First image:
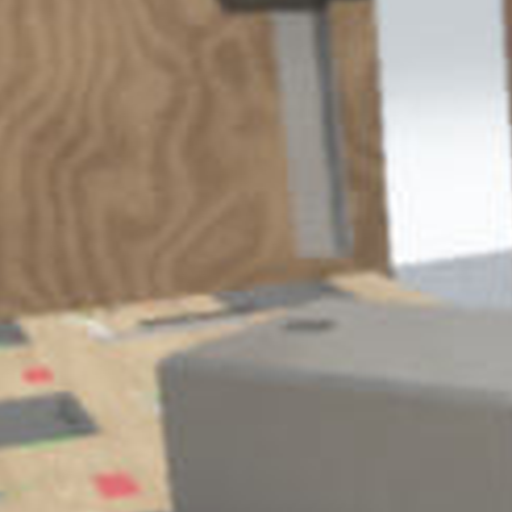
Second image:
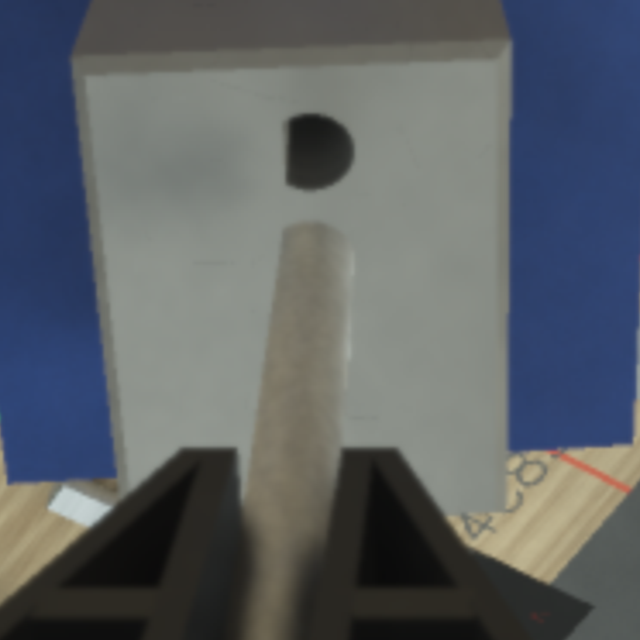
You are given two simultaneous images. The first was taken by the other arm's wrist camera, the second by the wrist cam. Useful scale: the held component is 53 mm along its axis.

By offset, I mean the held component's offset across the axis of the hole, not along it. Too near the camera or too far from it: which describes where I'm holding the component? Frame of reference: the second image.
Too far from it.

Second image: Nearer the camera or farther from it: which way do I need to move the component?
Nearer the camera.

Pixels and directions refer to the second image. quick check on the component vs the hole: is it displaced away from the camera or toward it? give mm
away from the camera, 4.0 mm

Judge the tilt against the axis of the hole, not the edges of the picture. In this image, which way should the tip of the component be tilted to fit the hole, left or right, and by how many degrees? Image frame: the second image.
Left, 3 degrees

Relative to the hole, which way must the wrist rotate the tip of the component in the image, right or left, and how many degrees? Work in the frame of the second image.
Left, 3 degrees
